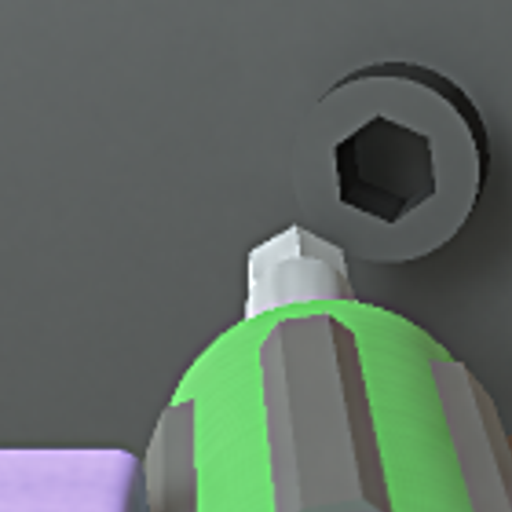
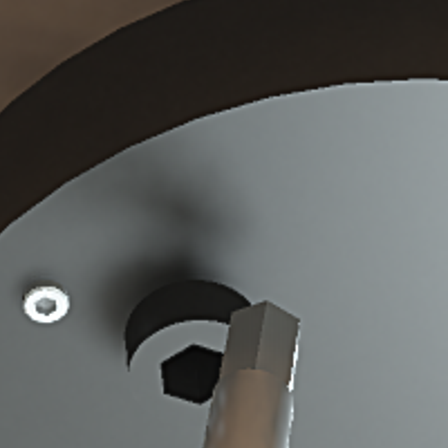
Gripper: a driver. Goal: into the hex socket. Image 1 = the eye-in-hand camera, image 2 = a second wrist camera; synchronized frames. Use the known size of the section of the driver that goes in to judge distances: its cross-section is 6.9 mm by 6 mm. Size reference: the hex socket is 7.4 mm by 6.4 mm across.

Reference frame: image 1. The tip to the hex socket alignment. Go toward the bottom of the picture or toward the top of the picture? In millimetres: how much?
Up, 6.8 mm
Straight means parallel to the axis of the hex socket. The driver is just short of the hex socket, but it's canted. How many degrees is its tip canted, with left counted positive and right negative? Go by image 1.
+11°
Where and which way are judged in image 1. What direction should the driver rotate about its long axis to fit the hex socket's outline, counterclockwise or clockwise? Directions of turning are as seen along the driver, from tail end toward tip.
Counterclockwise
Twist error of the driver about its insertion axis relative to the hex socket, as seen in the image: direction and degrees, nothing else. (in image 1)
clockwise 7°
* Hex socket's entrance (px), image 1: (385, 169)
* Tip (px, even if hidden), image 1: (296, 274)
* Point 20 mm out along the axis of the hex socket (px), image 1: (338, 229)
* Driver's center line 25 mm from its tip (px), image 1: (311, 369)
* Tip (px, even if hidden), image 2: (265, 328)
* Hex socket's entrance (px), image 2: (196, 374)
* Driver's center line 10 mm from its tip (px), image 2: (253, 400)
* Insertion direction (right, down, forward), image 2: [-0.05, -0.67, 0.74]
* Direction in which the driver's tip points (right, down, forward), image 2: [0.15, -0.65, 0.74]
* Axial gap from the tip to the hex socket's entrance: 2.1 mm
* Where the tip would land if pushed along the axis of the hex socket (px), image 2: (263, 314)
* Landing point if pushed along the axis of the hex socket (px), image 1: (301, 268)
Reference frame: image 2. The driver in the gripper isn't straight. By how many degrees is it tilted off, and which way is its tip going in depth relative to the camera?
2°, tip away from the camera
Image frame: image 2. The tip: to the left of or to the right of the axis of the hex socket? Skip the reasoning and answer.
Right
